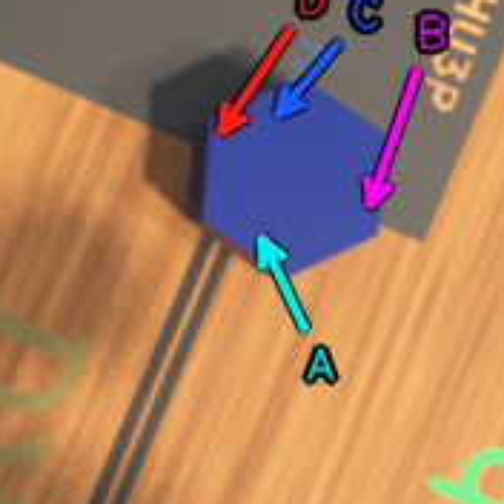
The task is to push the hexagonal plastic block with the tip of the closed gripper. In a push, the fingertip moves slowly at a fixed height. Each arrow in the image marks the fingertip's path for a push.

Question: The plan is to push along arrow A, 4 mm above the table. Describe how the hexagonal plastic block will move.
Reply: It slides, and turns clockwise by about 20° (seen from above).

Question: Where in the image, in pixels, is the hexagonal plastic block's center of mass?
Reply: [283, 178]

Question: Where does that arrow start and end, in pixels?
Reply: From [304, 328] to [262, 240]
